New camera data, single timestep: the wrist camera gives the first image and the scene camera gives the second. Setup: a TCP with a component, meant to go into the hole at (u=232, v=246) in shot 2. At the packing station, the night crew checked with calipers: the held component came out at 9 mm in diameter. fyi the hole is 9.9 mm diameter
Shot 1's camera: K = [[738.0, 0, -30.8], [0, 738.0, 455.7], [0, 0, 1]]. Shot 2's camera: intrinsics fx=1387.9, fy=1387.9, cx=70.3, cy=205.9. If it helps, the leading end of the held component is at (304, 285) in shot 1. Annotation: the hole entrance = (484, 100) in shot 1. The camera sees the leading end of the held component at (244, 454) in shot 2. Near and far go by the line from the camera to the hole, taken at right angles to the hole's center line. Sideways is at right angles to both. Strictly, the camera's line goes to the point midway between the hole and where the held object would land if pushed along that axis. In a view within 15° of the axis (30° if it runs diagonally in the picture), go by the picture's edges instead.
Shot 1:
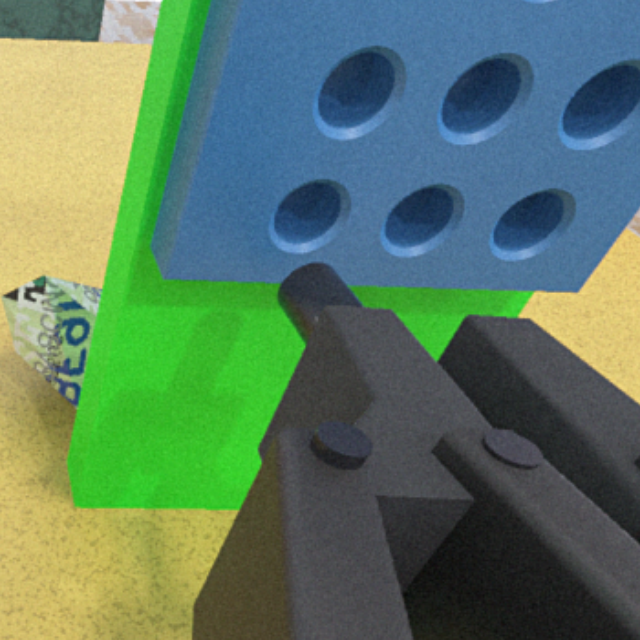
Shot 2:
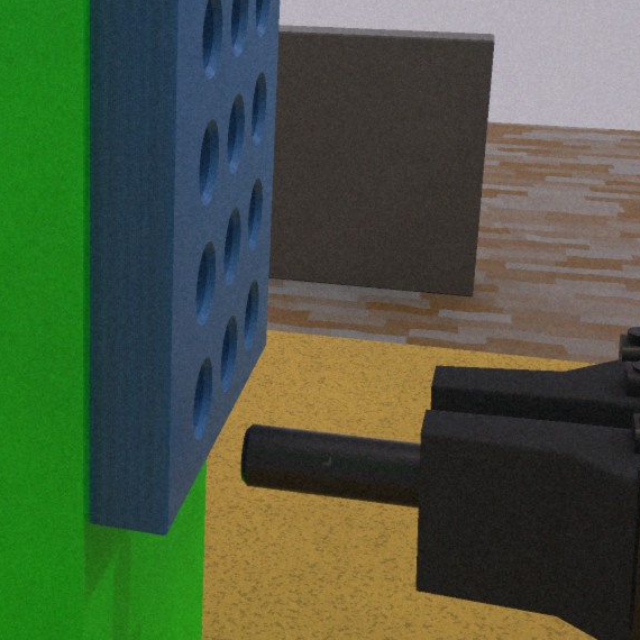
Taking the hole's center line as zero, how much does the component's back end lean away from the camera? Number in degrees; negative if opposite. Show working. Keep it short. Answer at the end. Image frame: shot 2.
If it were straight, the component would be seen about 80° from end-on
It's seen about 82° from end-on
Its back end leans 82 - 80 = 2° away from the camera, so its leading end points toward the camera
=> 2

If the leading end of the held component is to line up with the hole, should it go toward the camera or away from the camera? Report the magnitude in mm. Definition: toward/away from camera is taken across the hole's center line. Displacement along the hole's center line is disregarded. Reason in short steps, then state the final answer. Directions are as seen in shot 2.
Shot 2: leading end at (244, 454), hole at (232, 246)
Shot 1: leading end at (304, 285), hole at (484, 100)
Let g be the gap along the axis, d the offset away from shot 2's camera, and s the offset downward in shot 2
s ≈ 30.4 mm
In shot 2 it looks 4.6 mm out along the axis: 0.98 g + 0.19 d - 0.01 s = 4.6
In shot 1 it looks -0.9 mm out along the axis: 0.62 g + 0.79 d + 0.01 s = -0.9
Solving: g = 6.3 mm, d = -6.4 mm
=> Away, 6.4 mm

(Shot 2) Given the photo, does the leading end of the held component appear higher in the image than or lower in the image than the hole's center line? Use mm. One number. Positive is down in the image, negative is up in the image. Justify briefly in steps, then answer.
Leading end at (244, 454), hole at (232, 246)
Gap along the axis ≈ 6.4 mm
Pushed straight in, it lands at (201, 447)
Its miss has a component of 204.0 px down in the image
Scale that way ≈ 6.71 px/mm
Offset = 204.0 / 6.71 = 30.4 mm
=> 30.4
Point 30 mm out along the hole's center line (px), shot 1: (630, 201)
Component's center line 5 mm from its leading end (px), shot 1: (318, 303)
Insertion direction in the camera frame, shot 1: [-0.03, -0.70, 0.71]
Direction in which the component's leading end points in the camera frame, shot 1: [-0.07, -0.70, 0.71]
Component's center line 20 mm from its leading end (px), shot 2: (385, 471)
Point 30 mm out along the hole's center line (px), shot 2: (434, 266)
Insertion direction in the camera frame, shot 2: [-0.95, -0.09, 0.31]
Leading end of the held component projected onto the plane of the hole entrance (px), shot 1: (290, 264)

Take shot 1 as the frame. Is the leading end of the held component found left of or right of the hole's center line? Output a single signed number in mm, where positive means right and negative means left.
-31.1

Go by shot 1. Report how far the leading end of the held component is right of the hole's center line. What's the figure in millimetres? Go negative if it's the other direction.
-31.1
